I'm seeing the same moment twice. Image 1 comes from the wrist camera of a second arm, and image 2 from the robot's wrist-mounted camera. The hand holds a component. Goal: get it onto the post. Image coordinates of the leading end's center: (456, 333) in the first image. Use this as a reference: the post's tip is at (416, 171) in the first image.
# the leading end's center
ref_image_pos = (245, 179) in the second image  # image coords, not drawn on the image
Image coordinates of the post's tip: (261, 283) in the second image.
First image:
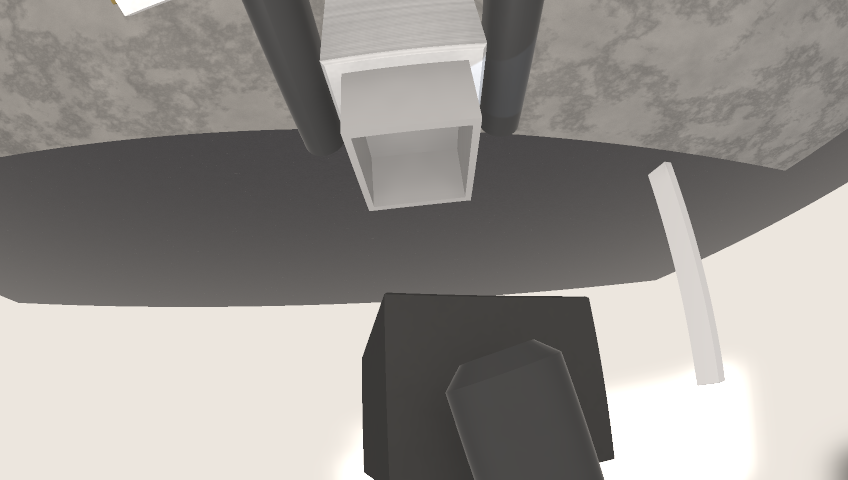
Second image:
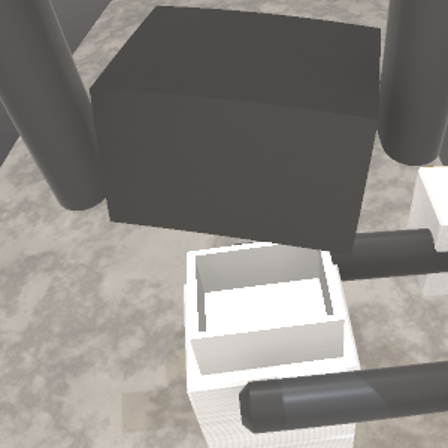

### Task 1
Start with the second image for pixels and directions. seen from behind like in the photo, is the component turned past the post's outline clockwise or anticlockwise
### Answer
clockwise
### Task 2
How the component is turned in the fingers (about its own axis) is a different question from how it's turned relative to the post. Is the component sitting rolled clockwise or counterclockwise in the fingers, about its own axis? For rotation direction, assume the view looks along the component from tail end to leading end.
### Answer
clockwise
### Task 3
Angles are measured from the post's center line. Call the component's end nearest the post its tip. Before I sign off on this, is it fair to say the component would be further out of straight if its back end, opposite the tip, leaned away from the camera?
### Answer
Yes
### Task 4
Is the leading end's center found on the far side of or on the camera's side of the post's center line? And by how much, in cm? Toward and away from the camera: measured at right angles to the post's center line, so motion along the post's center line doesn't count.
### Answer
0.30 cm to the camera's side
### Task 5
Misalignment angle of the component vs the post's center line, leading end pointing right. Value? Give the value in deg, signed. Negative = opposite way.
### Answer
-8
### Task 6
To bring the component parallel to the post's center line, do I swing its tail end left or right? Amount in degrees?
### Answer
8° left
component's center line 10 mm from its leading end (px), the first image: (462, 407)
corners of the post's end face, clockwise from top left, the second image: (186, 252), (325, 233), (344, 319), (189, 339)
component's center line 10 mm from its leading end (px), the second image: (247, 114)
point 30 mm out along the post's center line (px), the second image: (240, 135)
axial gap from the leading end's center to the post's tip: 2.51 cm
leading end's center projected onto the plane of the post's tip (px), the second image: (262, 298)
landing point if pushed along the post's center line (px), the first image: (435, 170)
